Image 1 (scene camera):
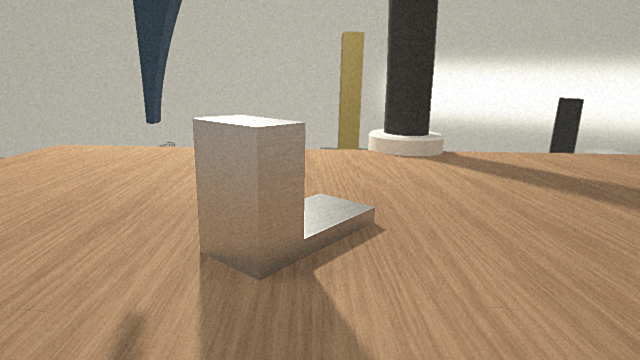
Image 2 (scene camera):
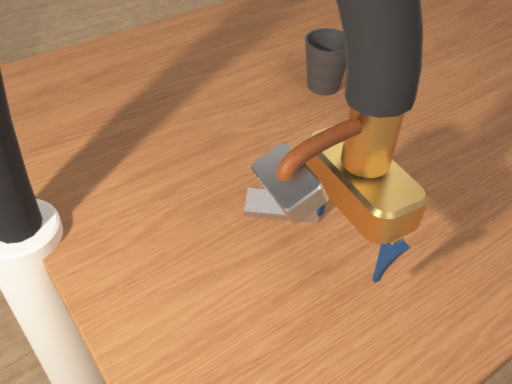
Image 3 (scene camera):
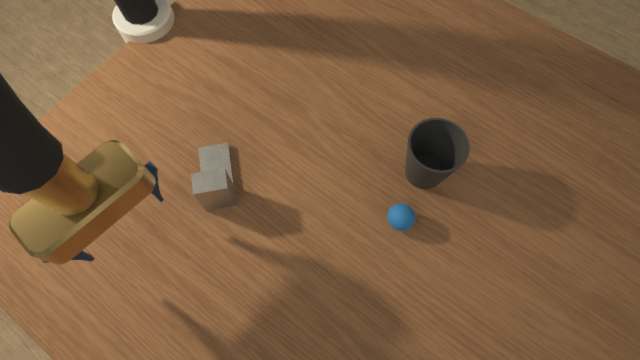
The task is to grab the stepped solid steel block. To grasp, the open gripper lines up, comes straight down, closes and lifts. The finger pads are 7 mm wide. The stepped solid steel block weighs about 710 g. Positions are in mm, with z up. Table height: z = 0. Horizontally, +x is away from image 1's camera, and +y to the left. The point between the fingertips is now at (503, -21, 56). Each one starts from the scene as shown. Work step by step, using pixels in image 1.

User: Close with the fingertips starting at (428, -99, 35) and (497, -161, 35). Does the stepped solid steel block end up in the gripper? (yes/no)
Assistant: Open fingertips: (156, 212) and (336, 170)
Their height above the table: 35 mm
Way in: clear.
The fingers overlap it by 27 mm from their tips.
Width at the pads: 27 mm
Once gripped, the pads press on it head-on.
Weight: about 710 g
Center of mass: (269, 199), 16 mm horizontally from the middle of where it's gripped
The pads can hold that.
Answer: yes

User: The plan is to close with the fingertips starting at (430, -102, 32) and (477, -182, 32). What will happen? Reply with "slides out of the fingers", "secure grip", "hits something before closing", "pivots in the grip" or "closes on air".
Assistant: Open fingertips: (168, 218) and (384, 186)
Their height above the table: 32 mm
Way in: clear.
The fingers overlap it by 29 mm from their tips.
They meet a corner or a slope.
That's too steep for friction to hold.
Answer: slides out of the fingers
